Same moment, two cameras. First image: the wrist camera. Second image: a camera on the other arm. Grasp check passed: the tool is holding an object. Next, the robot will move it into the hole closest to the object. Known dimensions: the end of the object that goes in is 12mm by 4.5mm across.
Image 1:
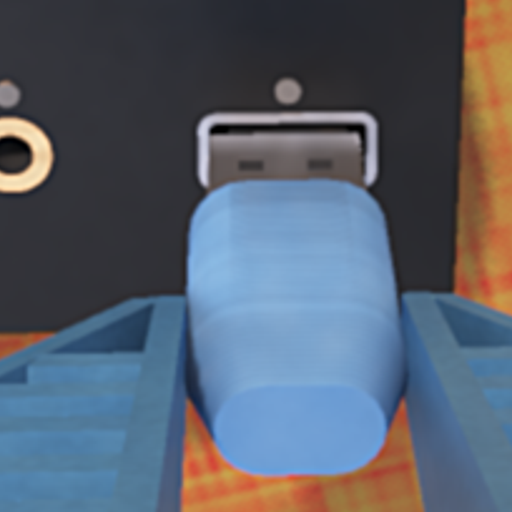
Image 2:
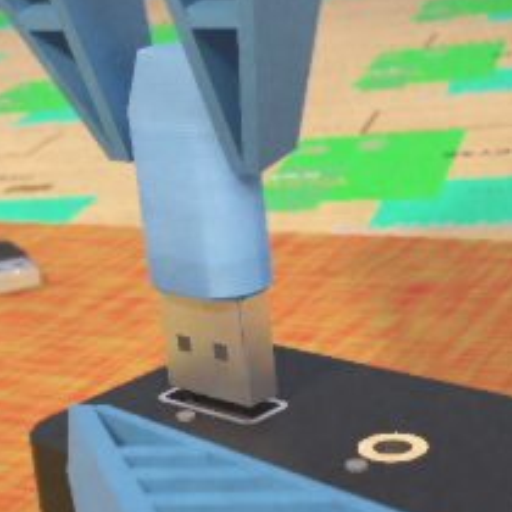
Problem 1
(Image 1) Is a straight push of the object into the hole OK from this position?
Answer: Yes. It's lined up and straight, so slide it straight in.
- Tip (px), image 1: (283, 158)
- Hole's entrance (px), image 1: (287, 151)
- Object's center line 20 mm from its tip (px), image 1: (291, 285)
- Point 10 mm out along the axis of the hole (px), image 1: (291, 209)
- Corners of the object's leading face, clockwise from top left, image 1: (208, 134), (359, 132), (358, 182), (209, 184)
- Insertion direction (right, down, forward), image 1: [-0.03, -0.39, 0.92]
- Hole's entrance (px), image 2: (221, 401)
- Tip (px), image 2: (222, 391)
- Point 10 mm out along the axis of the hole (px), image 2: (211, 313)
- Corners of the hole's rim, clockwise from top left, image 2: (162, 397), (195, 382), (283, 404), (249, 421)
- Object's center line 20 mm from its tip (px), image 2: (202, 212)
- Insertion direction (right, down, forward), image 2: [0.15, 0.96, 0.23]
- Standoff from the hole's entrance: 1.2 mm
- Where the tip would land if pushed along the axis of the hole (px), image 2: (223, 401)
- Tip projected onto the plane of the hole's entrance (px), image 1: (283, 151)
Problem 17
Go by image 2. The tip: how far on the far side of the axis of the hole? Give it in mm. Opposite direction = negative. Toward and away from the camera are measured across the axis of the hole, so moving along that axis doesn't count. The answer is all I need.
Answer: -0.3
